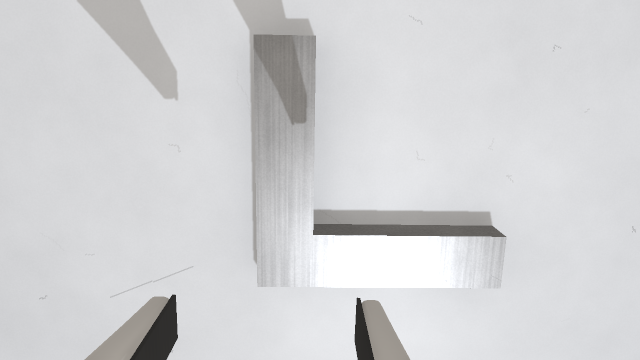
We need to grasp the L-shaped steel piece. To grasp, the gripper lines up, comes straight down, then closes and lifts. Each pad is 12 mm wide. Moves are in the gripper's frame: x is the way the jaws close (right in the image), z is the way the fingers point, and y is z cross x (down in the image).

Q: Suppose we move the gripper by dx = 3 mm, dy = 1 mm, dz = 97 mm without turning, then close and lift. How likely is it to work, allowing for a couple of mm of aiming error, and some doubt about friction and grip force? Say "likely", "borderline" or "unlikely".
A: borderline

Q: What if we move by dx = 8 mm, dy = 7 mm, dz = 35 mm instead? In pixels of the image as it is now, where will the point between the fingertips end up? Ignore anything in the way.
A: (301, 282)

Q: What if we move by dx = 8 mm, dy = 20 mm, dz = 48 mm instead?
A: (301, 300)

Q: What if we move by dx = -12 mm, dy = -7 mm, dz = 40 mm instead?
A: (243, 237)
